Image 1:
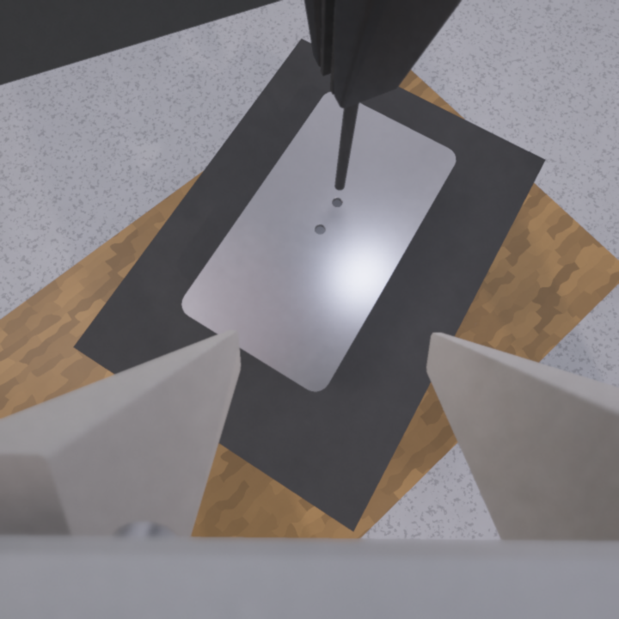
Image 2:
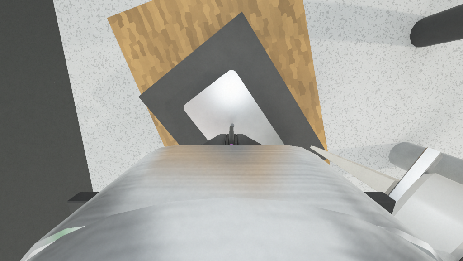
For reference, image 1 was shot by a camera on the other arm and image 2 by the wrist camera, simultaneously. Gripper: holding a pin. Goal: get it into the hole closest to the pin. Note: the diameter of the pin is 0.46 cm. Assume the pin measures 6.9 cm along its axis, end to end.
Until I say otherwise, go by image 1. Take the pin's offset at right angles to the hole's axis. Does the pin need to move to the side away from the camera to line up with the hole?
No
